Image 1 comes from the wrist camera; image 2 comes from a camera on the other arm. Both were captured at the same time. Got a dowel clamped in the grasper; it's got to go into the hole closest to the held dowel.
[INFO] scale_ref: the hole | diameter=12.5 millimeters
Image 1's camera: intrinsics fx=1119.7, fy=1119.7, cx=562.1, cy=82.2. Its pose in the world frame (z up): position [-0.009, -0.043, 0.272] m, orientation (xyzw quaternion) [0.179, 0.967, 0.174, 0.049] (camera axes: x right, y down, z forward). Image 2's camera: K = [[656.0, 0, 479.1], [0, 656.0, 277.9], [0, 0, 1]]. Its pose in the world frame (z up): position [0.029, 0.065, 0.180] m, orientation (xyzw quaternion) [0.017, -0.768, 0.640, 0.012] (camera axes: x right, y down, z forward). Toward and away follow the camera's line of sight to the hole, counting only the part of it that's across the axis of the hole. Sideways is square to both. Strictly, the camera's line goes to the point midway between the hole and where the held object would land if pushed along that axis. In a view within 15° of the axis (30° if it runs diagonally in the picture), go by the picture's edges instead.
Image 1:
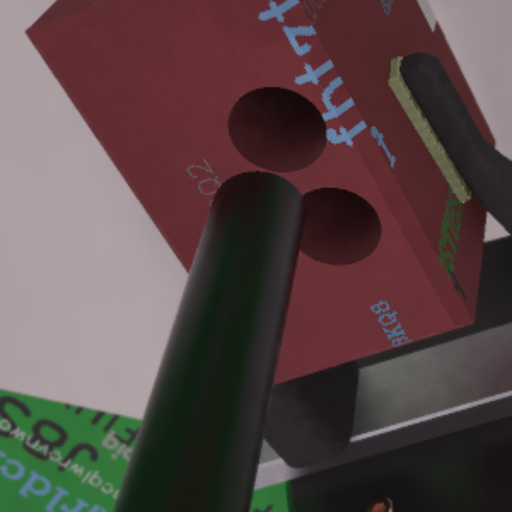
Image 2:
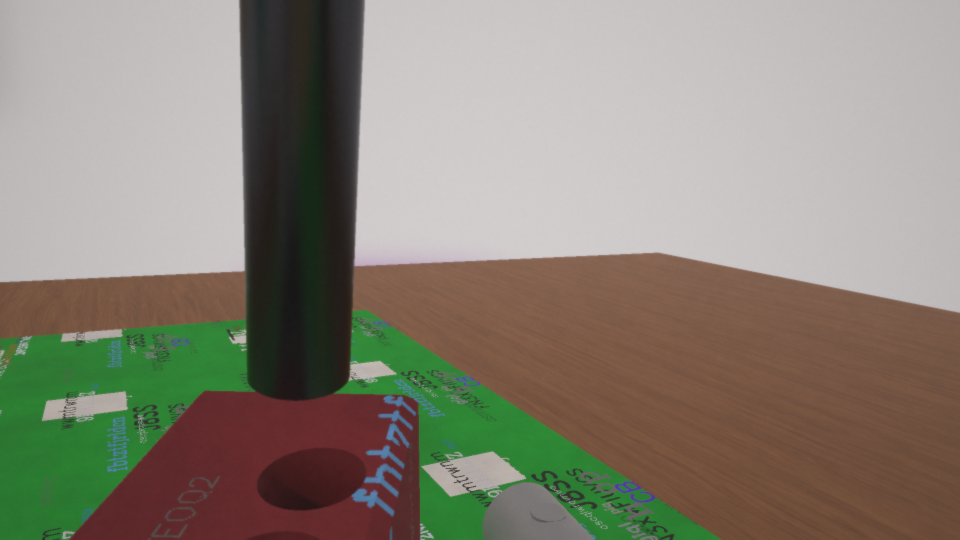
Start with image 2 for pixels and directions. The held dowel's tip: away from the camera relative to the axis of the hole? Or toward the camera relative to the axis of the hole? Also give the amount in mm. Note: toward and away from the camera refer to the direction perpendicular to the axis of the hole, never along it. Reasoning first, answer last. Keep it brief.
Image 2: tip at [299, 374], hole at [312, 476]
Image 1: tip at [259, 209], hole at [277, 130]
Let g be the gap along the axis, d the offset away from image 2's camera, and s the offset to the right in image 2
s ≈ -0.6 mm
In image 2 it looks 10.6 mm out along the axis: 0.84 g + 0.55 d = 10.6
In image 1 it looks 1.9 mm across the axis (right is positive): -0.91 d + 0.41 s = 1.9
Solving: g = 14.2 mm, d = -2.4 mm
Final answer: 2.4 mm toward

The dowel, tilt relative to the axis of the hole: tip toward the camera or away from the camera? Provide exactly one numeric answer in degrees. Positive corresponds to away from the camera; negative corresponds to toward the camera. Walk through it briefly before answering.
If it were straight, the dowel would be seen about 65° from end-on
It's seen about 61° from end-on
Its tail end leans 65 - 61 = 4° toward the camera, so its tip points away from the camera
Final answer: 4

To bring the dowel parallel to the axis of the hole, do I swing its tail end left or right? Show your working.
Tip at [299, 374]
30 mm back along its center line: [302, 83]
If it were straight, that would be at [278, 81]
The difference has a component of 23.9 px right
At about 11.28 px/mm, that's 23.9 / 11.28 = 2.1 mm
Its tail end leans asin(2.1 / 30) = 4° that way, so its tip points left
Final answer: left
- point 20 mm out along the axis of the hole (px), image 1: [235, 221]
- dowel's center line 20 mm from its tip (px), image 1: [230, 324]
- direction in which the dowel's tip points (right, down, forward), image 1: [-0.09, -0.47, 0.88]
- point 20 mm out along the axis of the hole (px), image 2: [301, 316]
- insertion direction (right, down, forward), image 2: [-0.02, 0.95, 0.30]
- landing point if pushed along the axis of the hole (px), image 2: [307, 489]
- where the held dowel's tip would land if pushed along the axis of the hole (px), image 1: [287, 146]
